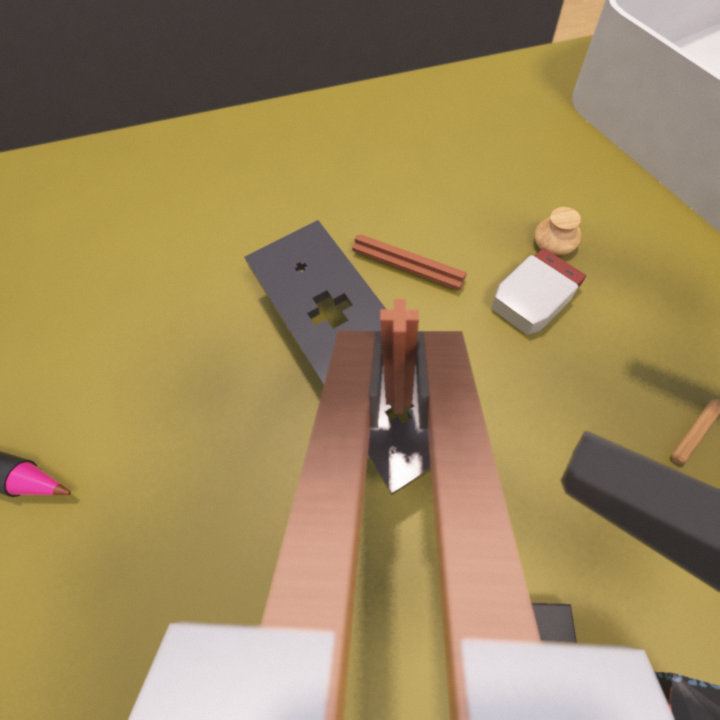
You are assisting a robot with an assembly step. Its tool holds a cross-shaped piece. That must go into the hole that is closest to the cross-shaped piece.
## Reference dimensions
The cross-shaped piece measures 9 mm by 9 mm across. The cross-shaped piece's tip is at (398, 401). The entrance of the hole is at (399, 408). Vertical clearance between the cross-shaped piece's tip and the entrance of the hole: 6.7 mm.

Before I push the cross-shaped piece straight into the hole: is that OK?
Not yet. Turn the cross-shaped piece 34° counterclockwise, as seen from its upper end. Then push it straight in.
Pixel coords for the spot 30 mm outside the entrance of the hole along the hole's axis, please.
(399, 372)
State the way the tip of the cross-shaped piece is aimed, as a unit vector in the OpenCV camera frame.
[0.07, 0.45, 0.89]
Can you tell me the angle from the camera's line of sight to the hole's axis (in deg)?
21
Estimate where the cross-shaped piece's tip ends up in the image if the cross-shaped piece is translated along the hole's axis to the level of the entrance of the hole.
(398, 408)
